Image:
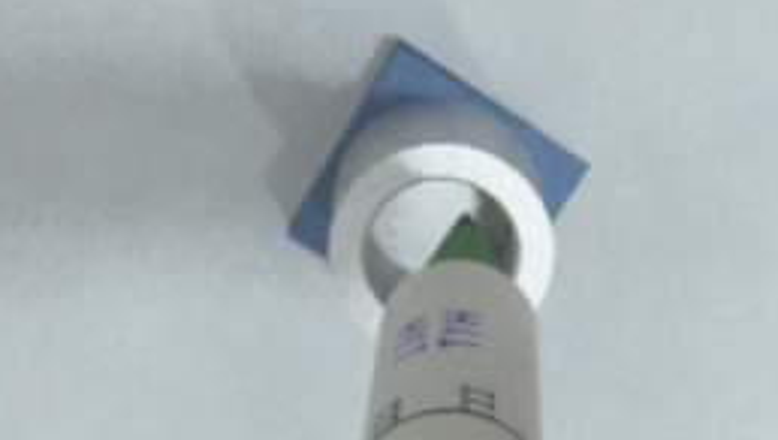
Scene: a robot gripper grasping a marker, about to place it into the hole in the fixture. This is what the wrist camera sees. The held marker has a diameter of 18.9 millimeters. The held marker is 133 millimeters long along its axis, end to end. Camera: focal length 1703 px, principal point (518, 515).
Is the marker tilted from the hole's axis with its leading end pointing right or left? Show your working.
Leading end at (465, 218)
50 mm back along its center line: (456, 383)
If it were straight, that would be at (481, 357)
The difference has a component of 27.1 px left
At about 8.94 px/mm, that's 27.1 / 8.94 = 3.0 mm
Its rear end leans asin(3.0 / 50) = 3° that way, so its leading end points right
Answer: right
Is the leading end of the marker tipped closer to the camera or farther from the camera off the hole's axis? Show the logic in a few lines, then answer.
Leading end at (465, 218)
50 mm back along its center line: (456, 383)
If it were straight, that would be at (481, 357)
The difference has a component of 24.4 px farther from the camera
At about 8.27 px/mm, that's 24.4 / 8.27 = 3.0 mm
Its rear end leans asin(3.0 / 50) = 3° that way, so its leading end points closer to the camera
Answer: closer
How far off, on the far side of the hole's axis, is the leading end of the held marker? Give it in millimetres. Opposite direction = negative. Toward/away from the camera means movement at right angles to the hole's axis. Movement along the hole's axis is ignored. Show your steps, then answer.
Leading end at (465, 218), hole at (441, 255)
Gap along the axis ≈ 11.0 mm
Pushed straight in, it lands at (463, 195)
Its miss has a component of 57.9 px closer to the camera
Scale that way ≈ 6.69 px/mm
Offset = 57.9 / 6.69 = 8.7 mm
Answer: -8.7
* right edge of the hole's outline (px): (516, 248)
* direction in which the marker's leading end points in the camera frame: [-0.01, -0.52, 0.85]
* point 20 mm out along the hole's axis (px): (444, 303)
